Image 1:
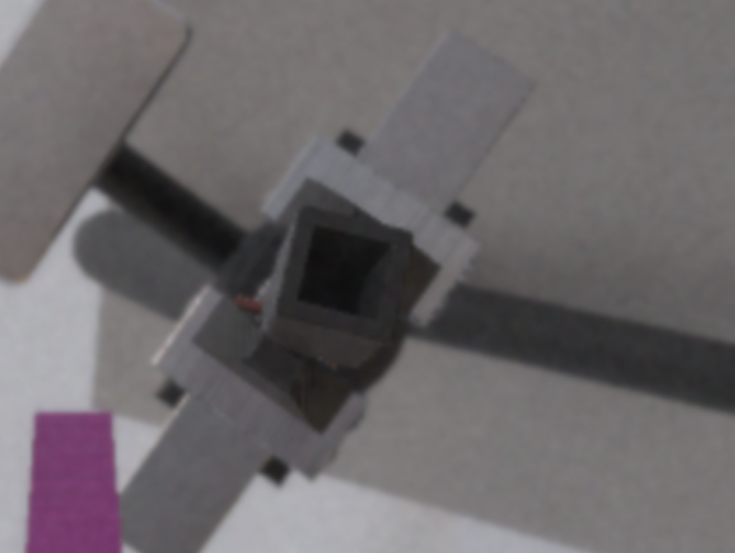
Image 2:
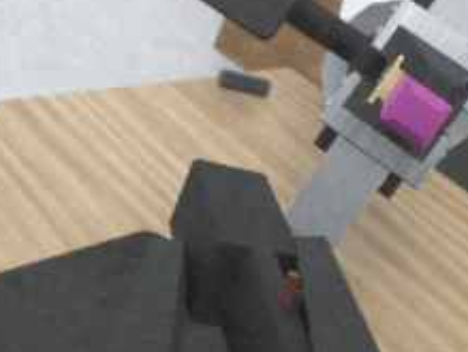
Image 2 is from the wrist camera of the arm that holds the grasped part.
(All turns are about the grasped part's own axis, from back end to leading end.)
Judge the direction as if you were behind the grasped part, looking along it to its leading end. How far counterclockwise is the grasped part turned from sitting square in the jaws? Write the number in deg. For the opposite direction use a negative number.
-22
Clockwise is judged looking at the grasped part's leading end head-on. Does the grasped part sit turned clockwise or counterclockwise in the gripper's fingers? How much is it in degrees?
22° counterclockwise
